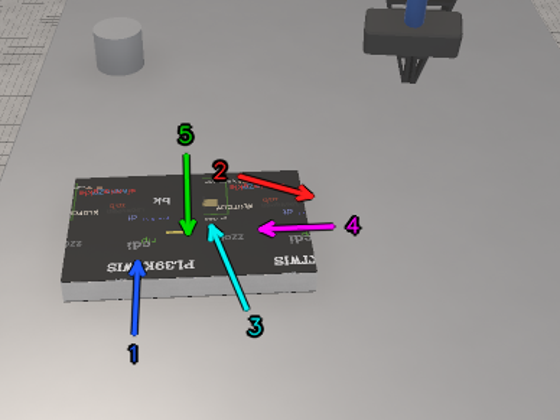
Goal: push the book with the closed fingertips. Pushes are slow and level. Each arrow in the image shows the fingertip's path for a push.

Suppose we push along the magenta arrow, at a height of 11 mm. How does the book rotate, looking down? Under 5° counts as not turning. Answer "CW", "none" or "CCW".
none
